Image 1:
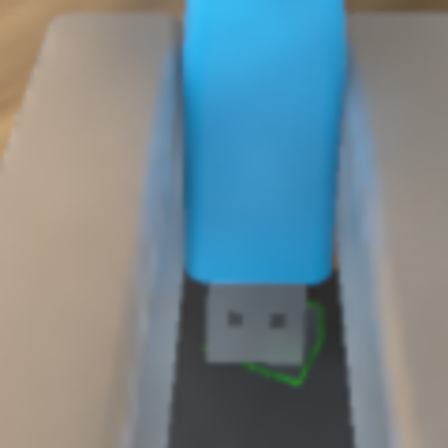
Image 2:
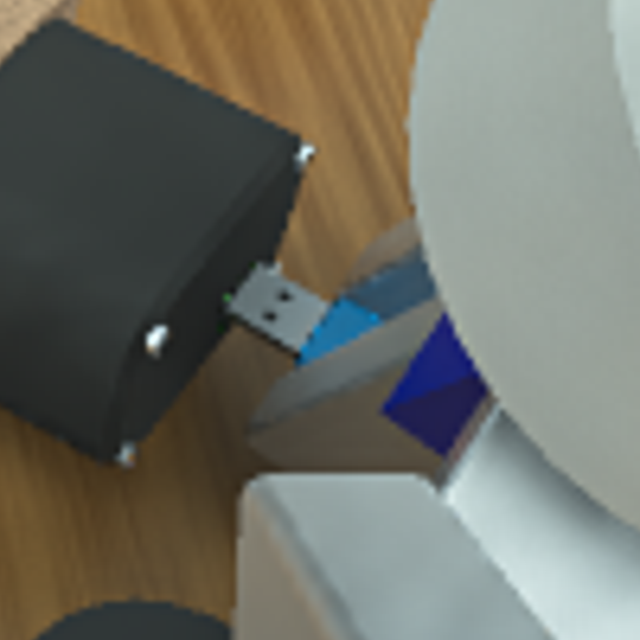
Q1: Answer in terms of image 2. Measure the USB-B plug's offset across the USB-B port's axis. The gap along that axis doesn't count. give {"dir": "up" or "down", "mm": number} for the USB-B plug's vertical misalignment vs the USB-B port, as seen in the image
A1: {"dir": "up", "mm": 1}

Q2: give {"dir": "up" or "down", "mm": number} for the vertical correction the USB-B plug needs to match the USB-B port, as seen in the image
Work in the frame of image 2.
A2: {"dir": "down", "mm": 1}

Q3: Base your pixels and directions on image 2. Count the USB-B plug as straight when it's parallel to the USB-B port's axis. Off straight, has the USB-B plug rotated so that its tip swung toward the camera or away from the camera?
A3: Away from the camera

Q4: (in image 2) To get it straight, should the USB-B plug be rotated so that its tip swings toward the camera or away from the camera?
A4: Toward the camera

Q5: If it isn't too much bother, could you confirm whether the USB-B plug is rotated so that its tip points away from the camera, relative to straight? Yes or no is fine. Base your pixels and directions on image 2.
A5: Yes

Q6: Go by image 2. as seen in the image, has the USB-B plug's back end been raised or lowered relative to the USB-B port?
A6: it's been lowered.
